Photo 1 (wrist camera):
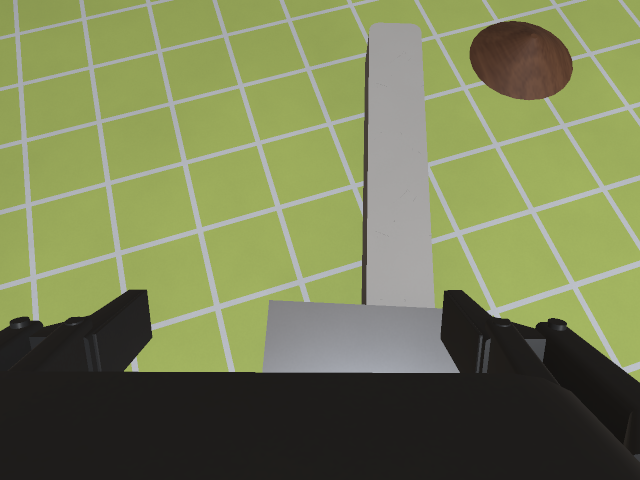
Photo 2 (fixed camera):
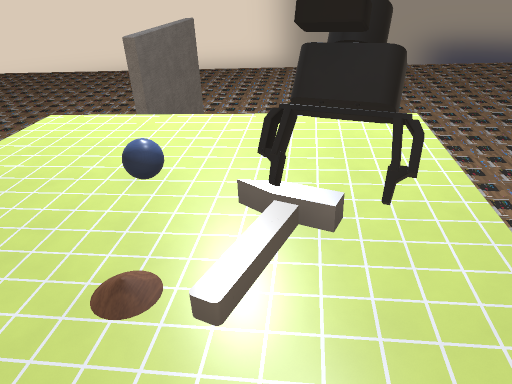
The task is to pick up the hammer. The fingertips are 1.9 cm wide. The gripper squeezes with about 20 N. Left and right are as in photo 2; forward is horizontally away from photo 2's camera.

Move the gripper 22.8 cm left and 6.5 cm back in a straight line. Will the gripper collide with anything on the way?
No
